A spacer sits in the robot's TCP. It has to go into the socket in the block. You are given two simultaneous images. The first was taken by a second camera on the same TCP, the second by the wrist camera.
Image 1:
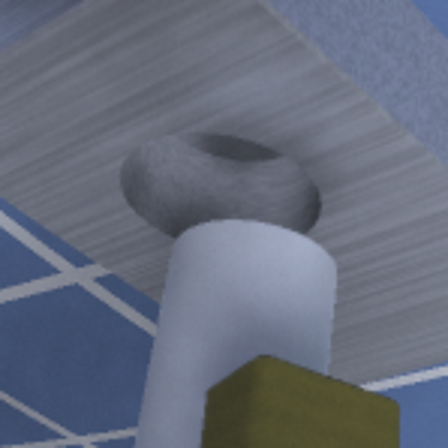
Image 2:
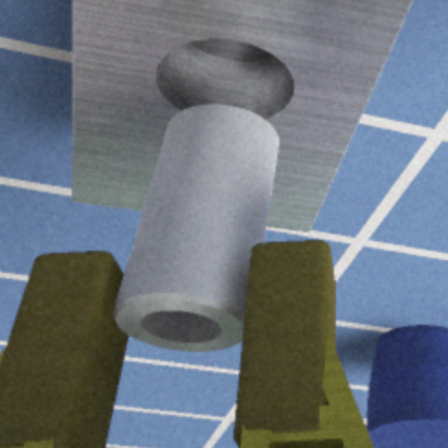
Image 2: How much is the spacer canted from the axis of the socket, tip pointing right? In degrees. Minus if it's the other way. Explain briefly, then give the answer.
Tip at (223, 137)
20 mm back along its center line: (193, 274)
If it were straight, that would be at (198, 275)
The difference has a component of 5.4 px left
At about 7.83 px/mm, that's 5.4 / 7.83 = 0.7 mm
Its back end leans asin(0.7 / 20) = 2° that way, so its tip points right
=> 2
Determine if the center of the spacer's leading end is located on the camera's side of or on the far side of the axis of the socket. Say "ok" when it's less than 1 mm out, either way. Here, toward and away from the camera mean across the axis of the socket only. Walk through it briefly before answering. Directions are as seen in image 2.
Image 2: tip at (223, 137), socket at (225, 84)
Image 1: tip at (254, 265), socket at (219, 196)
Let g be the gap along the axis, d the offset away from image 2's camera, and s the offset to the right in image 2
s ≈ 1.2 mm
In image 2 it looks 7.8 mm out along the axis: 0.81 g + 0.59 d = 7.8
In image 1 it looks 4.7 mm across the axis (right is positive): 0.77 d + 0.64 s = 4.7
Solving: g = 5.9 mm, d = 5.1 mm
=> far side
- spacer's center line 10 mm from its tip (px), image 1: (241, 352)
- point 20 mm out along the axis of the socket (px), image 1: (191, 369)
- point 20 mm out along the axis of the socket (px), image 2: (201, 210)
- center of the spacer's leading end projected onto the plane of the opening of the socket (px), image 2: (229, 104)
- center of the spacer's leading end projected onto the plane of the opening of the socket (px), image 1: (261, 217)
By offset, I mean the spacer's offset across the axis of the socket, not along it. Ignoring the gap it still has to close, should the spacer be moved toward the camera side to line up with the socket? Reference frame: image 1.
Yes
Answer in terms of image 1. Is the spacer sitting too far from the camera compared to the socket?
Yes
